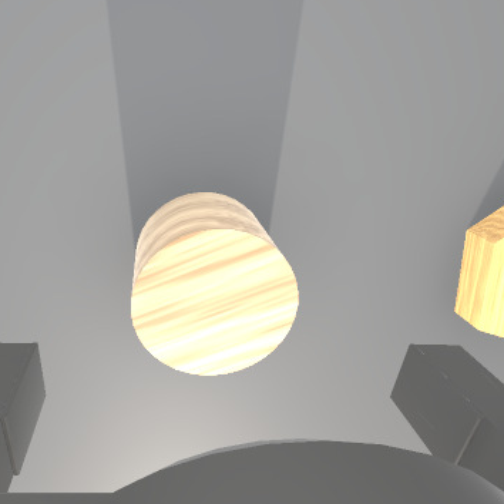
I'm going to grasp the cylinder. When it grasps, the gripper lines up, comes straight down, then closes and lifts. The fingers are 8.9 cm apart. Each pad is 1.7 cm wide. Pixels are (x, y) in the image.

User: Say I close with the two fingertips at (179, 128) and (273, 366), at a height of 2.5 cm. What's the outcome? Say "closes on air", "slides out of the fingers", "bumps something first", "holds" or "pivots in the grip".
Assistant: holds
